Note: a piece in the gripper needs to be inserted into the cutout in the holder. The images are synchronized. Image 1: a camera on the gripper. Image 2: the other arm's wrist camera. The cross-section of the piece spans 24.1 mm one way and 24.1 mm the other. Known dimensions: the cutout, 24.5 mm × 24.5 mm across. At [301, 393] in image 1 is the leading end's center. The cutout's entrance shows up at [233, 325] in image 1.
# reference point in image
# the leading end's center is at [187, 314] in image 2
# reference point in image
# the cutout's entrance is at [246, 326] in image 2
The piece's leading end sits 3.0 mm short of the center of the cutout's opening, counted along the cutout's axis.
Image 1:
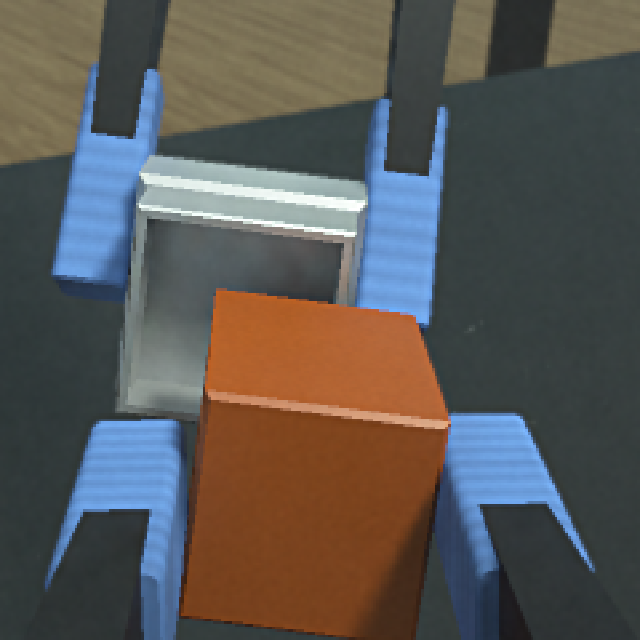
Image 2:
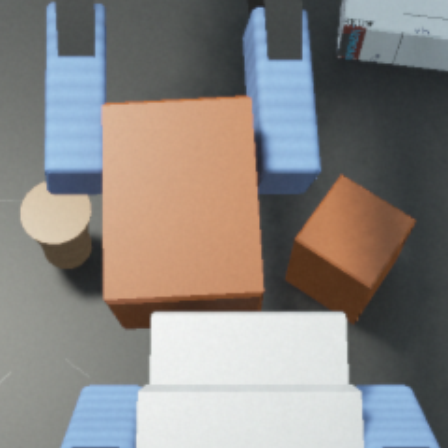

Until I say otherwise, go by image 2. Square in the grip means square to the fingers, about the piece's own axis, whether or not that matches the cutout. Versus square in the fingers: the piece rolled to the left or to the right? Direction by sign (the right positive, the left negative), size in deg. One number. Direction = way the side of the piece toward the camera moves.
-9

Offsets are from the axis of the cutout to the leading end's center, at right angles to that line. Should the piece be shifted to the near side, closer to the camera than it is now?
Yes

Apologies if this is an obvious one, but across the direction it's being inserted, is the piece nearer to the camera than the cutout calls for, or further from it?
further

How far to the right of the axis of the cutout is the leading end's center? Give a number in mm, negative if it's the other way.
-9.3

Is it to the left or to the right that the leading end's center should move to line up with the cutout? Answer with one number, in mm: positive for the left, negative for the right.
-9.3

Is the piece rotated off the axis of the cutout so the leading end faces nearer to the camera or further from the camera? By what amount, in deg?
1° nearer

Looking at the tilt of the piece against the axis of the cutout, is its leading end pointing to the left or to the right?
right
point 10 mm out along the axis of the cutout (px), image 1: [227, 352]
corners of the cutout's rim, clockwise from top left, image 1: [147, 217], [344, 243], [319, 431], [126, 404]
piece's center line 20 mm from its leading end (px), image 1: [306, 465]
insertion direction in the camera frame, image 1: [0.06, -0.14, 0.99]
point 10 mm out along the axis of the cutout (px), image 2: [245, 263]
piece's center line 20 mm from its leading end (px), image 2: [183, 196]
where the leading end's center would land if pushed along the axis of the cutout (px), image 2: [187, 333]
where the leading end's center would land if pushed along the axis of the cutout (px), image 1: [301, 384]
